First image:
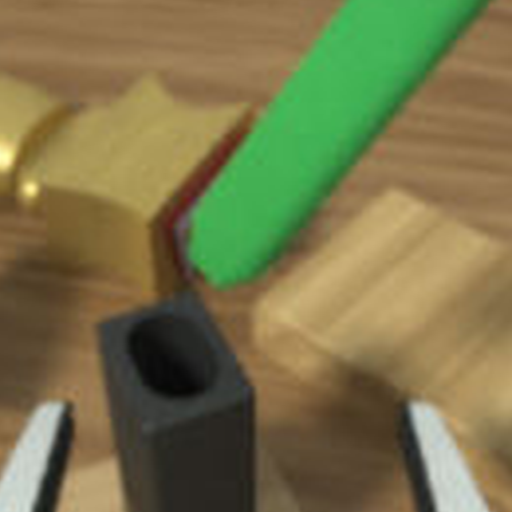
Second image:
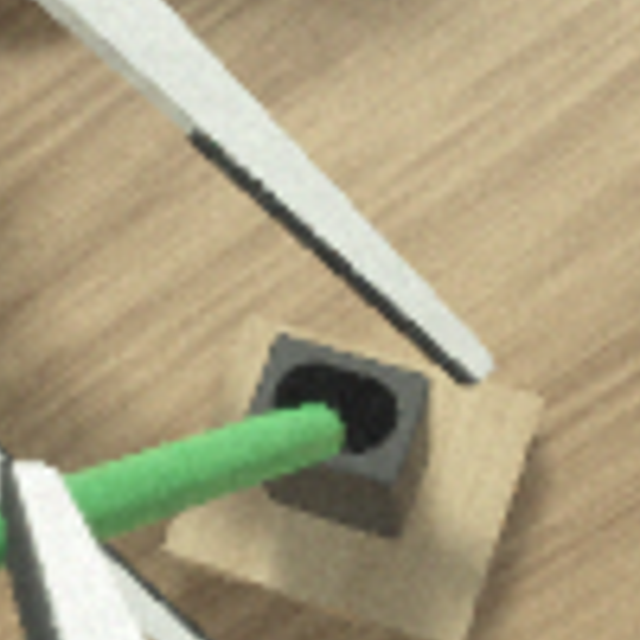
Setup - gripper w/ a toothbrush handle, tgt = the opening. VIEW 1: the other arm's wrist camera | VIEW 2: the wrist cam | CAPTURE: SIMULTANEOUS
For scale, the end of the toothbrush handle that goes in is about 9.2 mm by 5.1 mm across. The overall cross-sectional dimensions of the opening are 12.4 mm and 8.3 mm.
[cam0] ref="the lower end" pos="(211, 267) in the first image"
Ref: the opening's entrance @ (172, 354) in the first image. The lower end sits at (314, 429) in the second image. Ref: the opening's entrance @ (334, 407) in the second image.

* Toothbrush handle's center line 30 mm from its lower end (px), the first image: (383, 44)
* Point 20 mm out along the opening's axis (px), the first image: (160, 207)
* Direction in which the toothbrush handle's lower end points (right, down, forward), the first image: [-0.47, 0.55, 0.69]
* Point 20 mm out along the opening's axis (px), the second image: (325, 360)
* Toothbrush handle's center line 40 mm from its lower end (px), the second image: (101, 502)
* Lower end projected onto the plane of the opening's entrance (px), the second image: (319, 450)
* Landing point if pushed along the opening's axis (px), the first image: (214, 340)

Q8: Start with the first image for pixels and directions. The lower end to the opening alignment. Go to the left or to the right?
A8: Left

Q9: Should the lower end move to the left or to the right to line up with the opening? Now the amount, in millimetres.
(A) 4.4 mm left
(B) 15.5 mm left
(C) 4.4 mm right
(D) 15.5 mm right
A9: A

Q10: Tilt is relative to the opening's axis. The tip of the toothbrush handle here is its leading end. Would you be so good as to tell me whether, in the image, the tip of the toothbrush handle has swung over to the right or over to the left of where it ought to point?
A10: It has swung 29° over to the left.

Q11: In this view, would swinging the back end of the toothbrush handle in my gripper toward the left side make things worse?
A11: No

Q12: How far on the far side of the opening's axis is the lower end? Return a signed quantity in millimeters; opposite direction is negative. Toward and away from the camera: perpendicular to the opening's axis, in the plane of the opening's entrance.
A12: 1.6

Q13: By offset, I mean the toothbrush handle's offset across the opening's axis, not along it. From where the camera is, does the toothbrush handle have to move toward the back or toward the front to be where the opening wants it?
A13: front

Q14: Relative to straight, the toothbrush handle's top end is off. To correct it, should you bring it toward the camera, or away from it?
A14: away

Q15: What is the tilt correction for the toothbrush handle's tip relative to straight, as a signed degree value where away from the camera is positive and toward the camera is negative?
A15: -5°

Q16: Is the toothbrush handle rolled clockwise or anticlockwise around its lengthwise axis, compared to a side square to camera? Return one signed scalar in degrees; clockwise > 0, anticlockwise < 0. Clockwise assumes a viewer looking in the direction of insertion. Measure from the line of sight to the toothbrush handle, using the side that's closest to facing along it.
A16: 16

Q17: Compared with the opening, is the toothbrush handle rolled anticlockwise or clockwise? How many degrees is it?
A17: Anticlockwise, 25°

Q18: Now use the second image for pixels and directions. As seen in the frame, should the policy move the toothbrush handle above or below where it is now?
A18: Above

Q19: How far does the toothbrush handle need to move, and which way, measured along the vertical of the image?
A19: 4.4 mm toward the top
